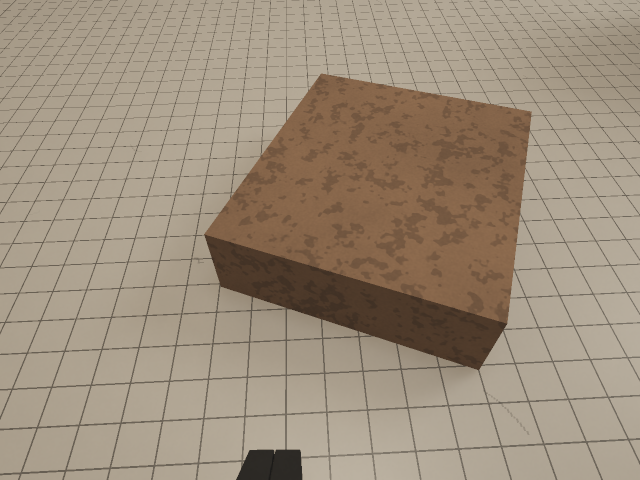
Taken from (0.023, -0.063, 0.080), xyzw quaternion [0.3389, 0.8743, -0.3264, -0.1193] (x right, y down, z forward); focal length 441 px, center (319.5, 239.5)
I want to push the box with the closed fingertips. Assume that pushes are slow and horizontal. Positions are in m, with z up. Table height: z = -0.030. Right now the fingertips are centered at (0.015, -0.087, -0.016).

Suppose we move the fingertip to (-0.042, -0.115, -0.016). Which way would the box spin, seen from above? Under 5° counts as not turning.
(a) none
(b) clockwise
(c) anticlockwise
a
